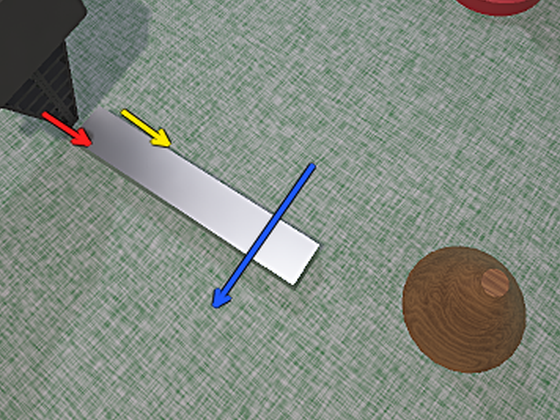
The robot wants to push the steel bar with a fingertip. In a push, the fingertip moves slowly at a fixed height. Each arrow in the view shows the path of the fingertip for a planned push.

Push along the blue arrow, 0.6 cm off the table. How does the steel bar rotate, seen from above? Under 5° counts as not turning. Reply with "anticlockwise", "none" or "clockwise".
clockwise
